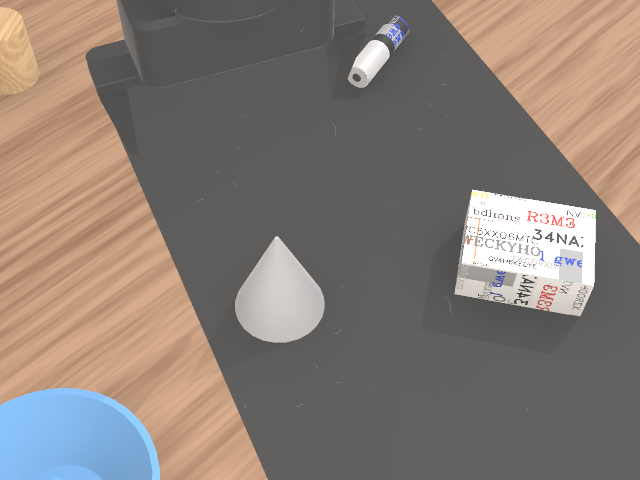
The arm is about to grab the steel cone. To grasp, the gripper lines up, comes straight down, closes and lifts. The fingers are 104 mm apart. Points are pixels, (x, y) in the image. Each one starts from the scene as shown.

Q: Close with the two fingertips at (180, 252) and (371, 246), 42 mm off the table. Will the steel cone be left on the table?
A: Yes

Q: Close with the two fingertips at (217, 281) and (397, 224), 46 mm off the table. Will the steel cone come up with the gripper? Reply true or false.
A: false

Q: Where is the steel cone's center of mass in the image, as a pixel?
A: (279, 288)
